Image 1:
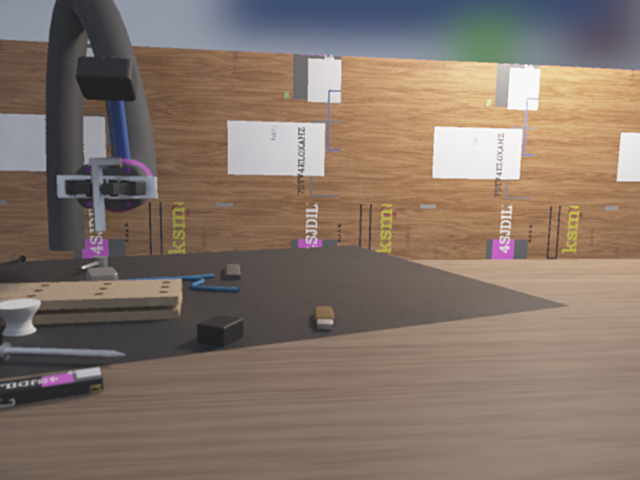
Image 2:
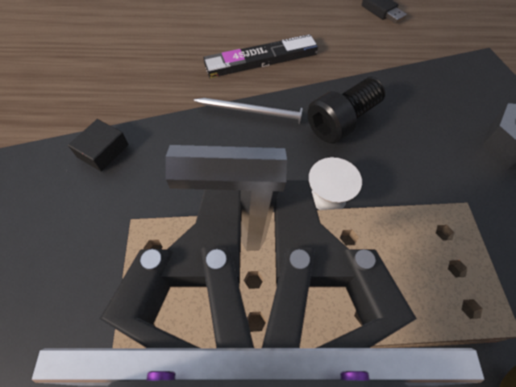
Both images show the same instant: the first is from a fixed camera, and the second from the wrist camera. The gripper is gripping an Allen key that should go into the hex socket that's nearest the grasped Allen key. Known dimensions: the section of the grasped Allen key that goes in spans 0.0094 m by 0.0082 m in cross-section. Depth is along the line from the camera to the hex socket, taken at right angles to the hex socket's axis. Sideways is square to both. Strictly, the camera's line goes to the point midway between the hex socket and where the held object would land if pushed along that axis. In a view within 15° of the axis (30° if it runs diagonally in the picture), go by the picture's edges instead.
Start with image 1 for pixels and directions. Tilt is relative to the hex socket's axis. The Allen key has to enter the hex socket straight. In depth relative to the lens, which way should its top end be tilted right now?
Toward the lens

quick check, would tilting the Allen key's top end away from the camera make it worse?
yes
